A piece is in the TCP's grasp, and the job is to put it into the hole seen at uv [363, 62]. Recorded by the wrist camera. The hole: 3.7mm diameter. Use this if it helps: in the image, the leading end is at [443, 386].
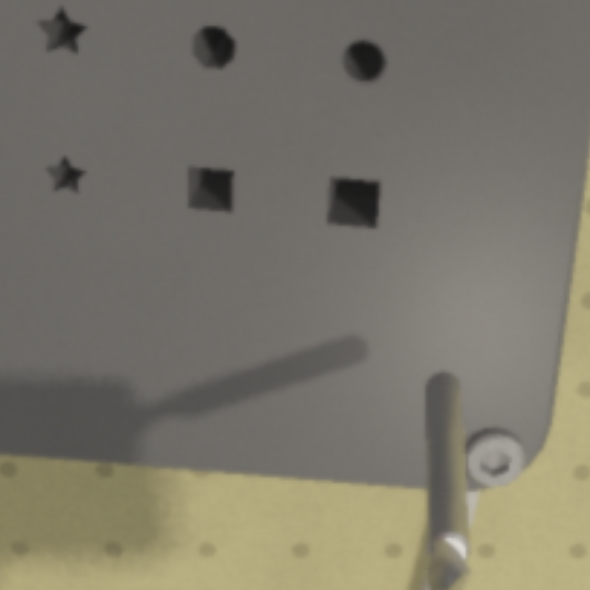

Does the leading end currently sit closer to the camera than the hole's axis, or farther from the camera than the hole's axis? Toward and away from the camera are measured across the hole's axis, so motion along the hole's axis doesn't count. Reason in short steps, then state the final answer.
Leading end at [443, 386], hole at [363, 62]
Gap along the axis ≈ 13.5 mm
Pushed straight in, it lands at [445, 319]
Its miss has a component of 244.5 px farther from the camera
Scale that way ≈ 9.98 px/mm
Offset = 244.5 / 9.98 = 24.5 mm
So: Farther
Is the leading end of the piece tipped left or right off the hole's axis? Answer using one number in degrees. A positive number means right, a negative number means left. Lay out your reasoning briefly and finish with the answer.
Leading end at [443, 386]
20 mm back along its center line: [447, 509]
If it were straight, that would be at [437, 512]
The difference has a component of 9.1 px right
At about 13.08 px/mm, that's 9.1 / 13.08 = 0.7 mm
Its rear end leans asin(0.7 / 20) = 2° that way, so its leading end points left
So: -2
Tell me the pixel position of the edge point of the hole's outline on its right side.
[383, 65]
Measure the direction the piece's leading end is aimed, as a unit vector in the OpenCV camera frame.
[-0.06, -0.42, 0.91]
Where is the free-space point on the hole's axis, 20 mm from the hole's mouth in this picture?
[344, 134]
